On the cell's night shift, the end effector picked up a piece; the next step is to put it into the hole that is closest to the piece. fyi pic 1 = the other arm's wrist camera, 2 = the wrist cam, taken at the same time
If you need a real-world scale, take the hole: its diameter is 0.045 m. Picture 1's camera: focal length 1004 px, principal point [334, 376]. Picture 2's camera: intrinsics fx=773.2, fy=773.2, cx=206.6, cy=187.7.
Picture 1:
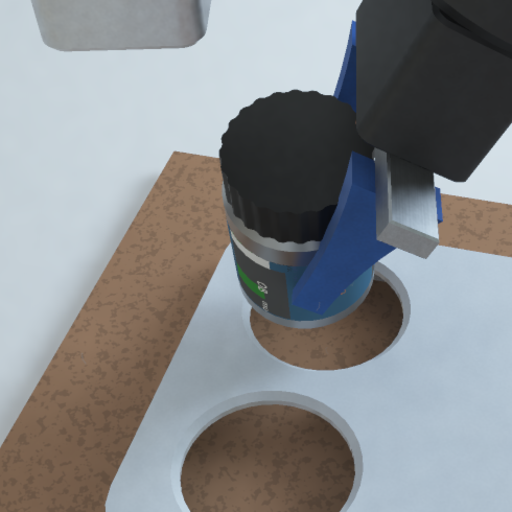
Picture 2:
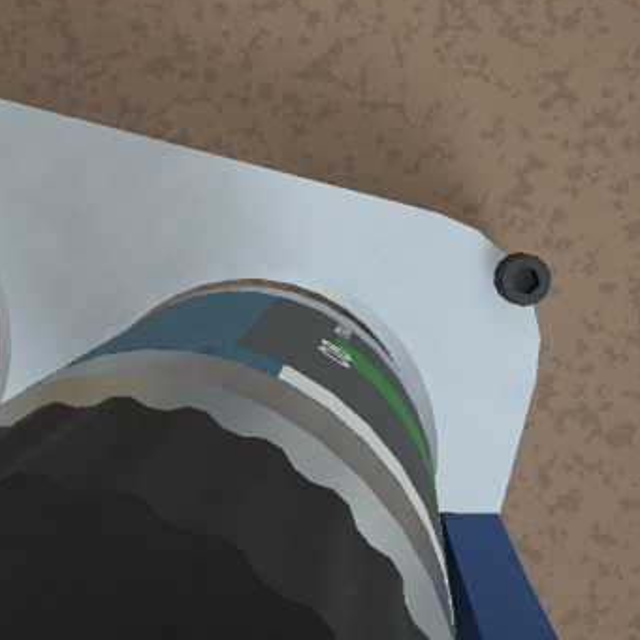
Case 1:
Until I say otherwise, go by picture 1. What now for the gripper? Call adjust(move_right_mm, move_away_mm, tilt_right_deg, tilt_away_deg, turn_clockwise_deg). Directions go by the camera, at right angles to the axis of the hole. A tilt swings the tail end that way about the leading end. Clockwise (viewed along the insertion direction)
adjust(5.2, 0.0, 1, 14, 0)
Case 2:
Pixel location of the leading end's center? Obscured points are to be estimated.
[306, 272]
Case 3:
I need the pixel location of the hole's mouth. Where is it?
[326, 307]
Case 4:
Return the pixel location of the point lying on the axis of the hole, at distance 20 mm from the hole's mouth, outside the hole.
[324, 256]
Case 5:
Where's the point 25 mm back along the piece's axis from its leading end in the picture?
[302, 220]
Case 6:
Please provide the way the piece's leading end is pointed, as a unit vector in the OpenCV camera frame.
[0.02, 0.44, 0.90]
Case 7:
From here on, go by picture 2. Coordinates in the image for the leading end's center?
[254, 452]
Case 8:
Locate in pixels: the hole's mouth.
[249, 452]
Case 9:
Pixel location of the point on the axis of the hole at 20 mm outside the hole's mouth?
[260, 522]
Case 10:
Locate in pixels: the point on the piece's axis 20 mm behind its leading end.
[213, 534]
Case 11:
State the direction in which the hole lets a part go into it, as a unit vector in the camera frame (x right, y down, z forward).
[0.00, -0.02, 1.00]
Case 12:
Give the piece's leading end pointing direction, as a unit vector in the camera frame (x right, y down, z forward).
[0.23, -0.02, 0.97]
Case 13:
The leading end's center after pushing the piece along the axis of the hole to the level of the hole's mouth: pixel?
[247, 412]
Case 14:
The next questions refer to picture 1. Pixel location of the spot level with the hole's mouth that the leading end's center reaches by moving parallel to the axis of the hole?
[308, 307]
